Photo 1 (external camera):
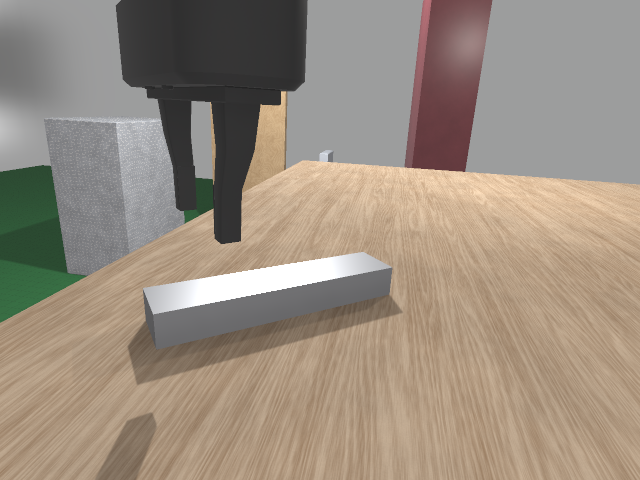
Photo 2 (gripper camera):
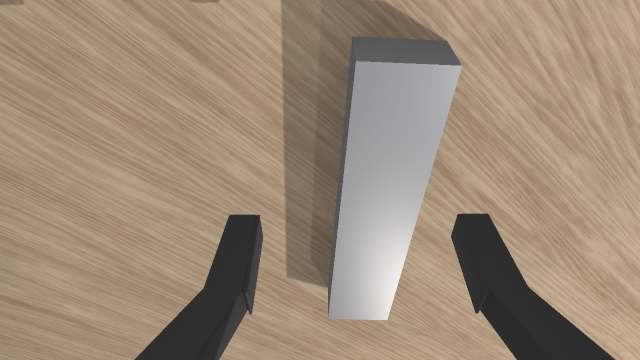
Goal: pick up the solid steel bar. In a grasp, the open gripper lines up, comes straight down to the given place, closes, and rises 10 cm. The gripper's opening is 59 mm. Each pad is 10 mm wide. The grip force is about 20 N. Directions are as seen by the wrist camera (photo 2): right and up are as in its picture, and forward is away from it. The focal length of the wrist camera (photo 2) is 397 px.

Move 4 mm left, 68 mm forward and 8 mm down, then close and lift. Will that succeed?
No.

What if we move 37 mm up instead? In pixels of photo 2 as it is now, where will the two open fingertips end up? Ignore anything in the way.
(261, 106) and (453, 105)

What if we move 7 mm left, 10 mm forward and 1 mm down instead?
(244, 226) and (420, 225)

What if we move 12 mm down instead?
(261, 265) and (453, 264)

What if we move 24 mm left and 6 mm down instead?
(184, 245) and (376, 244)

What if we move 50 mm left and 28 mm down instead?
(99, 316) and (291, 316)

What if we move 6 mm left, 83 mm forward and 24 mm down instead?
(273, 254) and (387, 253)

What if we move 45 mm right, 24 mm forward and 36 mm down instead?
(392, 315) and (554, 315)
